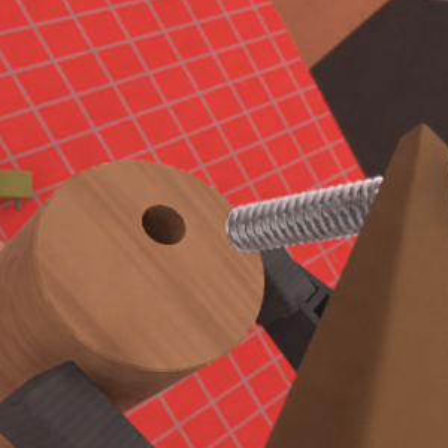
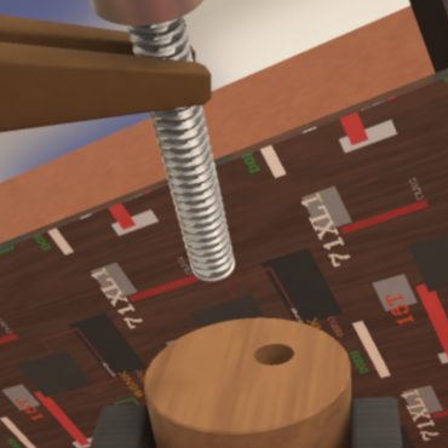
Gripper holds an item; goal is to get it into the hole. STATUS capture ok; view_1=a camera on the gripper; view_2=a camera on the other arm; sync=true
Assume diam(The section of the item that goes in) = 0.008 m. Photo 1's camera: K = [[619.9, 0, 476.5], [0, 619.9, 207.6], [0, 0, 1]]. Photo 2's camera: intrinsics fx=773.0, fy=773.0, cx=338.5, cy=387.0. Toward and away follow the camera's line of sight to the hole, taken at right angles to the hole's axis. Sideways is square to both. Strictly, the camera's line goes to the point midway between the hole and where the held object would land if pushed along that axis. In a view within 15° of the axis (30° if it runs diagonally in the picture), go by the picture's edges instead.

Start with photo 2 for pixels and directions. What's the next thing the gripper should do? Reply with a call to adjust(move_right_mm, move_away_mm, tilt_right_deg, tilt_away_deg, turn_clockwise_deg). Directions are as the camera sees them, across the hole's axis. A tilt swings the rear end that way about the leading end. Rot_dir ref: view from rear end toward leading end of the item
adjust(9.8, 7.7, 3, 19, 0)
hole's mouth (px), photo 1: [164, 224]
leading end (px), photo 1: [242, 229]
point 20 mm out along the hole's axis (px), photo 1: [220, 177]
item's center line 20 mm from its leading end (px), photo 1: [341, 211]
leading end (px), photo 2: [213, 267]
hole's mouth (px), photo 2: [273, 354]
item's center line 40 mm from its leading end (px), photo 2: [166, 65]
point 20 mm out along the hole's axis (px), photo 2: [266, 268]
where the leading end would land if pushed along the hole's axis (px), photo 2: [228, 379]
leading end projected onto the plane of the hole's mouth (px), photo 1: [166, 285]
